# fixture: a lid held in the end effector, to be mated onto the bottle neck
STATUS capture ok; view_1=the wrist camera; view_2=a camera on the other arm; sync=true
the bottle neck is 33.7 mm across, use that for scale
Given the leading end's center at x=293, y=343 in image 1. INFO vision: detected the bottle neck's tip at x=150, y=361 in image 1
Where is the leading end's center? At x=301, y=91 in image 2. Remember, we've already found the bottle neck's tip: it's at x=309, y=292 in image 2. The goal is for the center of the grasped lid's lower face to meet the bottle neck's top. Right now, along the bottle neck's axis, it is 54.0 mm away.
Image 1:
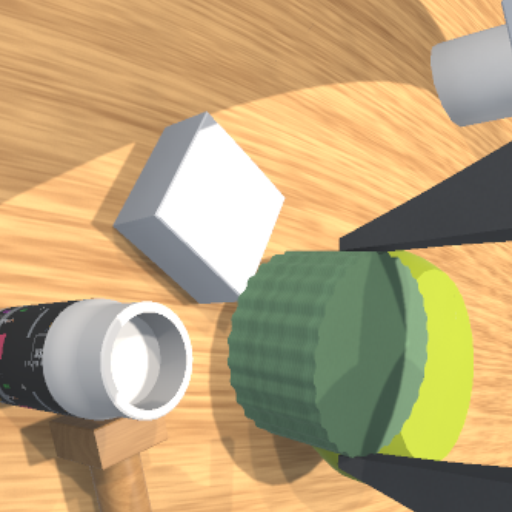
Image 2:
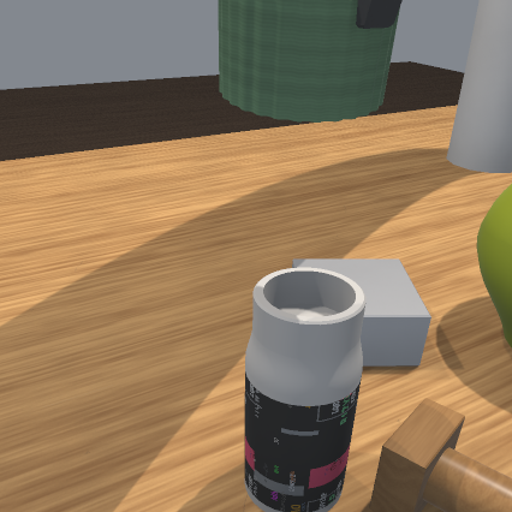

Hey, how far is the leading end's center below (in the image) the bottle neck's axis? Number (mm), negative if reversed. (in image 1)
-5.0

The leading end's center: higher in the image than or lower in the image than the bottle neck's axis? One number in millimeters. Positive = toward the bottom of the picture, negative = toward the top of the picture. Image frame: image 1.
-5.0

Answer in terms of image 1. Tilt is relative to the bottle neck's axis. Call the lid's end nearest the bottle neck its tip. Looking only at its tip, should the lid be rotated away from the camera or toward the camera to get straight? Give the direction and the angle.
Toward the camera, 3°

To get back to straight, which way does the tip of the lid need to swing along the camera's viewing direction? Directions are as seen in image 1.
Toward the camera

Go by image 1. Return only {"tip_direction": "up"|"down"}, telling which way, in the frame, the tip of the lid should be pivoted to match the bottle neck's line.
{"tip_direction": "down"}

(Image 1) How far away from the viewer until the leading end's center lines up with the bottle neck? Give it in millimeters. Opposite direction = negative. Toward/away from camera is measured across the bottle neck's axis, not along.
+3.7

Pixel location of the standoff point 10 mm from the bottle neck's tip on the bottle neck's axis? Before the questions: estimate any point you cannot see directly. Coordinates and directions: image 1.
x=173, y=362

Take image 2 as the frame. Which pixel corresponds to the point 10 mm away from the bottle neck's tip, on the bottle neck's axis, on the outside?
x=312, y=261

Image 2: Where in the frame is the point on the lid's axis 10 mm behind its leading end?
x=305, y=45

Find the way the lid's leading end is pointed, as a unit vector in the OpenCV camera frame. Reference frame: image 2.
[-0.05, 0.73, 0.68]

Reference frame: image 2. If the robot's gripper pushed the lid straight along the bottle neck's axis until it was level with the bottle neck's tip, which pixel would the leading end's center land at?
x=289, y=288

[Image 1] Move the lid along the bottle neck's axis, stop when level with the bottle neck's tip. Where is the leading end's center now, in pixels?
x=140, y=342
